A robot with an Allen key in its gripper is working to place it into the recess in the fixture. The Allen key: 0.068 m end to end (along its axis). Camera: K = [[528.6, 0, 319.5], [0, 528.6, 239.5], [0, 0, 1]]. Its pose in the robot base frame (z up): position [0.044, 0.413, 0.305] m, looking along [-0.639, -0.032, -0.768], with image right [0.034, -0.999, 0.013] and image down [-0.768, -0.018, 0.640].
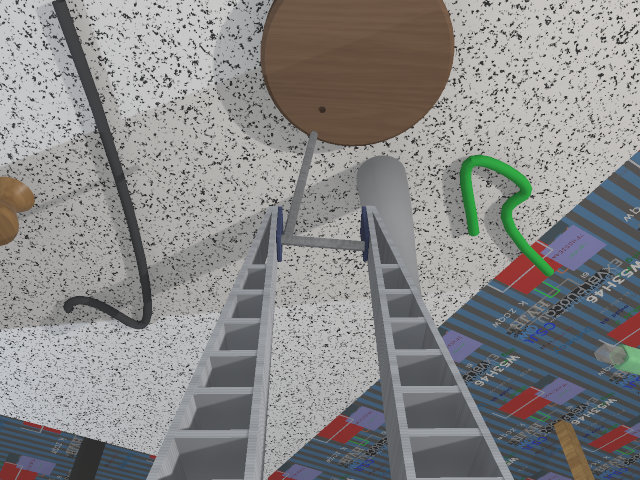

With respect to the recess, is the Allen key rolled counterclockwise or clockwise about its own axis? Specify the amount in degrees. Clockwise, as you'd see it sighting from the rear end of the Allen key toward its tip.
Hard to tell from this view: somewhere between 26.0 degrees clockwise and 11.0 degrees counterclockwise. A closer look or another angle would help.
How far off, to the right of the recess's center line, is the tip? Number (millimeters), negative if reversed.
-3.5
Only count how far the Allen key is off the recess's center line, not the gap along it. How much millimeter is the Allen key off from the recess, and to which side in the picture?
3.5 mm to the left
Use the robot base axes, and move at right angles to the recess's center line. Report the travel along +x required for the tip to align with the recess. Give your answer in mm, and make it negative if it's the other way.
-4.7
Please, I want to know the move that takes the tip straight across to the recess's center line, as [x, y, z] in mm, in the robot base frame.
[-4.7, -3.7, 0.0]
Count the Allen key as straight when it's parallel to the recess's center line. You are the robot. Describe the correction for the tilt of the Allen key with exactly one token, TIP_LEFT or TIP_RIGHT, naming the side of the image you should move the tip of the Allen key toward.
TIP_LEFT
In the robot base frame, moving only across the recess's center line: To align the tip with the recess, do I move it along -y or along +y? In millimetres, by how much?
-y, 3.7 mm
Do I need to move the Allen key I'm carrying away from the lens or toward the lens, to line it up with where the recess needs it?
I need to move it away from the lens.
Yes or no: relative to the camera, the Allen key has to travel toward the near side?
No
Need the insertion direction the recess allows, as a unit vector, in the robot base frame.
[0.00, 0.00, -1.00]
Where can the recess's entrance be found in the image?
(321, 110)
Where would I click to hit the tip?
(314, 134)
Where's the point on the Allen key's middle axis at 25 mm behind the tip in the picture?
(305, 167)
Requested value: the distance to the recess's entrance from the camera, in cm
24.2 cm
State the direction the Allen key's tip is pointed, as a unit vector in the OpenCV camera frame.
[0.12, -0.63, 0.77]
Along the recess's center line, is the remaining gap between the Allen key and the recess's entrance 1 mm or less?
no
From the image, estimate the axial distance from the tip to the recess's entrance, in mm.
30.9 mm
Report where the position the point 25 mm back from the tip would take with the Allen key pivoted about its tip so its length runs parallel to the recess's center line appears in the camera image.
(314, 168)
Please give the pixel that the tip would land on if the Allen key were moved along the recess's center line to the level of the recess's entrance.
(313, 99)
